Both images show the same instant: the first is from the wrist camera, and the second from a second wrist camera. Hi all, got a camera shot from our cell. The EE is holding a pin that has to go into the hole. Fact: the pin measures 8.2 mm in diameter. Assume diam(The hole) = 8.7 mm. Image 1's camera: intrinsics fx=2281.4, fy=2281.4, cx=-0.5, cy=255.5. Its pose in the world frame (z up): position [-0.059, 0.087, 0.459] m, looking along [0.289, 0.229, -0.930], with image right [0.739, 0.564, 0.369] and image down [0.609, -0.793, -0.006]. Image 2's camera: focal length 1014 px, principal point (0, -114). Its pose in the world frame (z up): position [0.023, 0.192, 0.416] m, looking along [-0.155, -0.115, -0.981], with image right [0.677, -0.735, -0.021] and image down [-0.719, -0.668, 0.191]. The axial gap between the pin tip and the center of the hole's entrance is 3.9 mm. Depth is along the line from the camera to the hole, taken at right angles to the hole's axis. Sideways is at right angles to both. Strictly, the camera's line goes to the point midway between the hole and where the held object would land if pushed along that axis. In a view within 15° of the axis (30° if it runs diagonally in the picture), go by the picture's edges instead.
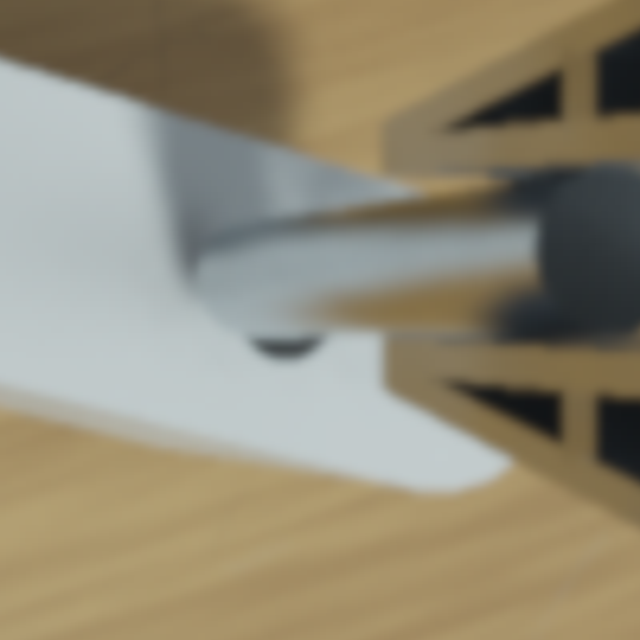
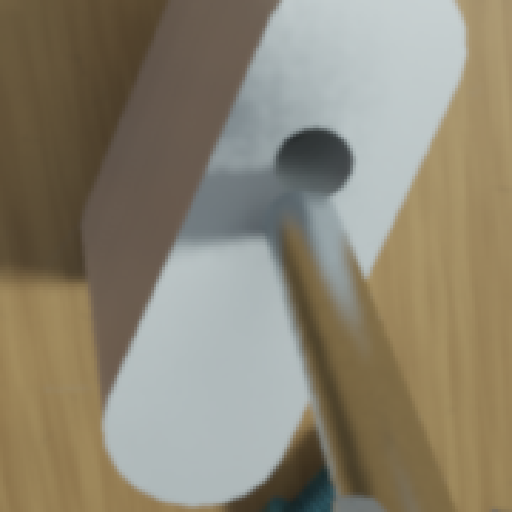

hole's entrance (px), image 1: (287, 302)
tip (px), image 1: (251, 279)
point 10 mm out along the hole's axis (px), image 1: (358, 304)
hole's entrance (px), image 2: (313, 164)
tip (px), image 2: (301, 222)
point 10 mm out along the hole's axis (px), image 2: (342, 210)
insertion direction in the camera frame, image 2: [0.02, -0.19, 0.98]
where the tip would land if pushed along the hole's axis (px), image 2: (291, 204)
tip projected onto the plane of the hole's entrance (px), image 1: (226, 279)
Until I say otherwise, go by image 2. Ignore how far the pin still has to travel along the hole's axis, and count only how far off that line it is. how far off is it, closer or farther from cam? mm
farther, 3.1 mm
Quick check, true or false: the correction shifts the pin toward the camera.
True
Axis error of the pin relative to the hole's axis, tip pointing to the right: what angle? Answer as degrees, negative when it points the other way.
6.4
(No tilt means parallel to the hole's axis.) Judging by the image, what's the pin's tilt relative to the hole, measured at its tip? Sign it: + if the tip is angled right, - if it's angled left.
6.4°
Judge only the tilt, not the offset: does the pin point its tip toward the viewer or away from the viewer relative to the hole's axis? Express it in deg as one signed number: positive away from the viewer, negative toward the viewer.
-6.1
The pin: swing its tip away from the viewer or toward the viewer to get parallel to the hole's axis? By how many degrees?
away, 6.1 deg
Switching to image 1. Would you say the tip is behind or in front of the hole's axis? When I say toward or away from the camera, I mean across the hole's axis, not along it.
in front
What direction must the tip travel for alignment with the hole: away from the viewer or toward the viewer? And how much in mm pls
away, 5.0 mm
